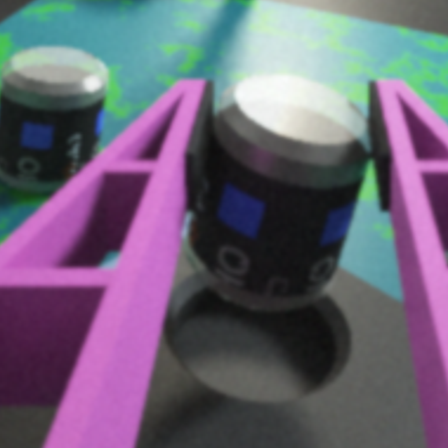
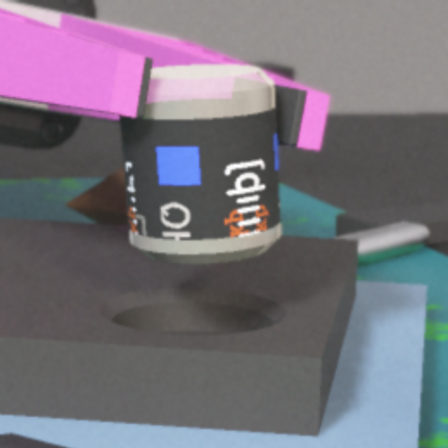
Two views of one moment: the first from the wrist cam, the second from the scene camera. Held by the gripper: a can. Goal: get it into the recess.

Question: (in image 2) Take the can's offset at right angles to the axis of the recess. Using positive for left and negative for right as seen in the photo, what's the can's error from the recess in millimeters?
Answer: -2.0 mm

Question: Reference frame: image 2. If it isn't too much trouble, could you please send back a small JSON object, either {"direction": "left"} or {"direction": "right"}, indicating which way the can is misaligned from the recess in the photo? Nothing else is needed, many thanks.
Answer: {"direction": "right"}

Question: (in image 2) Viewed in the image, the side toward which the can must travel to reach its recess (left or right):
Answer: Left

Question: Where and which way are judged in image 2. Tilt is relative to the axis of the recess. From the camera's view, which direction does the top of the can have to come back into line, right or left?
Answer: Right
